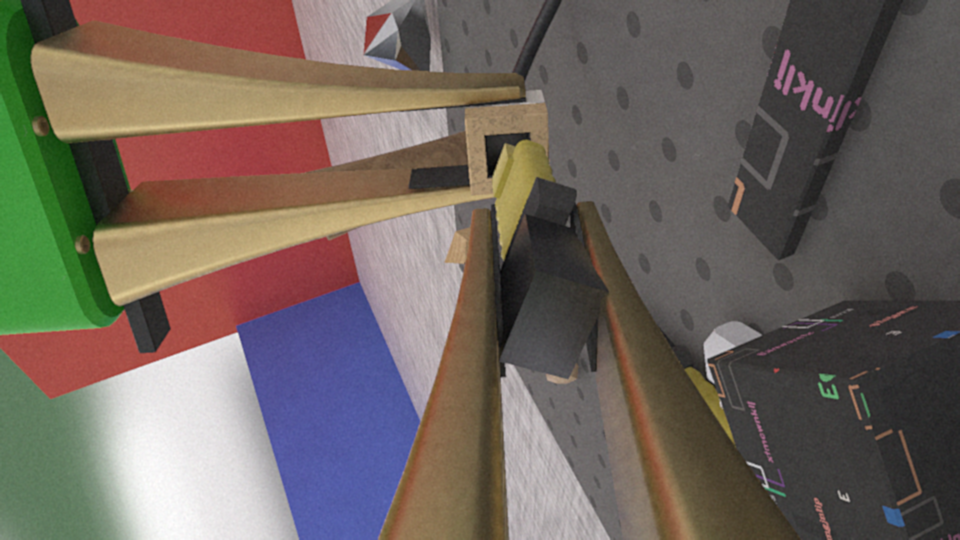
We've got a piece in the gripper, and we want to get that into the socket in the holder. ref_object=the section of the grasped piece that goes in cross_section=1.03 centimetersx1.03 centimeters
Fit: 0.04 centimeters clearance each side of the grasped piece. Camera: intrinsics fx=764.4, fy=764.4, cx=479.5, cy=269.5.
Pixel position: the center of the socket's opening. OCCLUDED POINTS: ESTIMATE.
[508, 155]

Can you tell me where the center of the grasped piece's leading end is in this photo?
[517, 167]

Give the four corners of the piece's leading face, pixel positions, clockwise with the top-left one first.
[505, 143], [542, 155], [528, 190], [492, 179]

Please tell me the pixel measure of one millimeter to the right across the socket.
3.8

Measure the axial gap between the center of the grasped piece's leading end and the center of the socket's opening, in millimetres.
9.0 mm

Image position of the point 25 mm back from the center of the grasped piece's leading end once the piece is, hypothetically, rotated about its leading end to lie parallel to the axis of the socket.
[522, 206]

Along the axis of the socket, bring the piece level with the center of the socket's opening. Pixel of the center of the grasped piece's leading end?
[515, 155]

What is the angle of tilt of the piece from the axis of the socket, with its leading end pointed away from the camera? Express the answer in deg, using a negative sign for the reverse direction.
0

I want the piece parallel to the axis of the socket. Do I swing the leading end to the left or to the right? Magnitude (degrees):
right, 2°

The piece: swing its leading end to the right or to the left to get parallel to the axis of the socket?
right

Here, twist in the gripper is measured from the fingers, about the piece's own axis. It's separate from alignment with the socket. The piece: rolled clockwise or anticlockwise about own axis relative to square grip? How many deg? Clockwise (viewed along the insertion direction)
clockwise, 23°

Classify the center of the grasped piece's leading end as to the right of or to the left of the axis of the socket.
right

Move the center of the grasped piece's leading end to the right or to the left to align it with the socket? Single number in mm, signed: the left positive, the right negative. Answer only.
+1.9

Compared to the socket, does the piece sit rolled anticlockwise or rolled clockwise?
clockwise

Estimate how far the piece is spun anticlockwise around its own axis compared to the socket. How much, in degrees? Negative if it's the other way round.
-23
